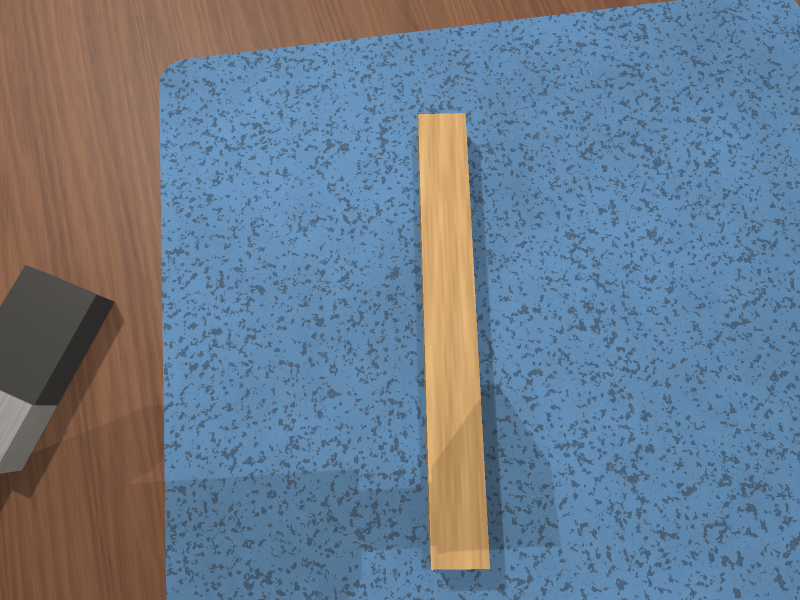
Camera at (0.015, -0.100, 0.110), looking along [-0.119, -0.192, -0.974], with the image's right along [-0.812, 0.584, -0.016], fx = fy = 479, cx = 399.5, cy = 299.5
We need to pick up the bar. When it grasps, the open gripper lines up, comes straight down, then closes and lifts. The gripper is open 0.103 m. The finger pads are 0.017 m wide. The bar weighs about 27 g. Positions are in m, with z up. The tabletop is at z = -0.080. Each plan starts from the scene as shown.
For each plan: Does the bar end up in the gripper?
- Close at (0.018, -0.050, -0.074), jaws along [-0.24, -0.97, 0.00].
No.
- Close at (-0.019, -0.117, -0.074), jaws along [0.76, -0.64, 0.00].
Yes.
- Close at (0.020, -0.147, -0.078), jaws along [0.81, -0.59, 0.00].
No.
